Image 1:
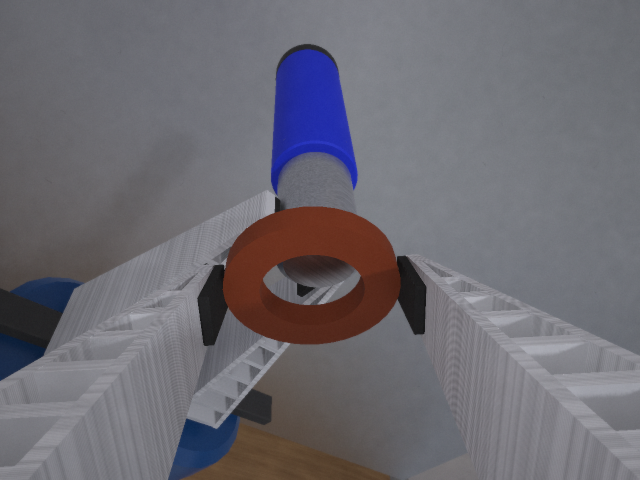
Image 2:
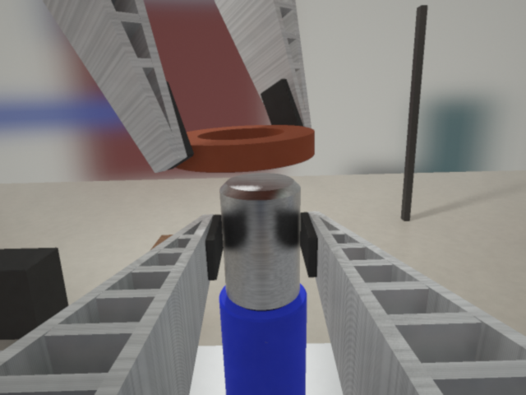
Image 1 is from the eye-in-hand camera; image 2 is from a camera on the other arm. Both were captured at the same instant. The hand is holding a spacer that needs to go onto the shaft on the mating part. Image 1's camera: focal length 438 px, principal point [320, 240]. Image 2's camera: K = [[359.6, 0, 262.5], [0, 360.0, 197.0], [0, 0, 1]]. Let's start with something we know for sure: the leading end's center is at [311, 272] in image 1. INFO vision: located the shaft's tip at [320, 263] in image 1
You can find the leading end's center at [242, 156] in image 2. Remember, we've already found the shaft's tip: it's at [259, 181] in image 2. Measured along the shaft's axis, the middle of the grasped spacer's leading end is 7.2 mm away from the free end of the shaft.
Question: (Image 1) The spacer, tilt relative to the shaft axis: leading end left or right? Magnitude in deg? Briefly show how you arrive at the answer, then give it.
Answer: Leading end at [311, 272]
10 mm back along its center line: [312, 304]
If it were straight, that would be at [313, 305]
The difference has a component of 0.4 px left
At about 4.37 px/mm, that's 0.4 / 4.37 = 0.1 mm
Its back end leans asin(0.1 / 10) = 1° that way, so its leading end points right
Answer: 1 degree right
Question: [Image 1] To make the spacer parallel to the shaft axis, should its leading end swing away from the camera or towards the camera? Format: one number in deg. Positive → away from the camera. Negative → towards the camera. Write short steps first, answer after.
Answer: If it were straight, the spacer would be seen about 48° from end-on
It's seen about 46° from end-on
Its back end leans 48 - 46 = 2° towards the camera, so its leading end points away from the camera
Answer: -2
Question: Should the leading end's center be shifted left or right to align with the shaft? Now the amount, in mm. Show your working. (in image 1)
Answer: Leading end at [311, 272], shaft at [320, 263]
Gap along the axis ≈ 7.2 mm
Pushed straight on, it lands at [310, 251]
Its miss has a component of 8.8 px left
Scale that way ≈ 3.83 px/mm
Offset = 8.8 / 3.83 = 2.3 mm
Answer: 2.3 mm right
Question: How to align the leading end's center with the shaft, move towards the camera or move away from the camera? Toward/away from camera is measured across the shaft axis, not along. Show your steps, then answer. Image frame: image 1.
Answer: Image 1: leading end at [311, 272], shaft at [320, 263]
Image 2: leading end at [242, 156], shaft at [259, 181]
Let g be the gap along the axis, d the offset away from image 1's camera, and s the offset to the right in image 1
s ≈ -2.3 mm
In image 1 it looks 2.2 mm out along the axis: 0.73 g + 0.69 d + 0.01 s = 2.2
In image 2 it looks 7.3 mm out along the axis: 0.96 g - 0.18 d + 0.19 s = 7.3
Solving: g = 7.2 mm, d = -4.4 mm
Answer: away
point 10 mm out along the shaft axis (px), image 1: [322, 292]
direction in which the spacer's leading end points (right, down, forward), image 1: [-0.04, -0.67, 0.74]
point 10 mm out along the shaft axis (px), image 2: [259, 147]
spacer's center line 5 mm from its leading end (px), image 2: [241, 138]
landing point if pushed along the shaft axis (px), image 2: [243, 180]
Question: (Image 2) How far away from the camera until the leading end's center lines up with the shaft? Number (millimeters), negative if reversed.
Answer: -1.5
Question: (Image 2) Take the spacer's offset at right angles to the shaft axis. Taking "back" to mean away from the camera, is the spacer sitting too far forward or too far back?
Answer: too far back
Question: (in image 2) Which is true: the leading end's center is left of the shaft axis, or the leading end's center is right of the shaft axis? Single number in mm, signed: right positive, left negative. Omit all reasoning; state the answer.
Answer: -4.8
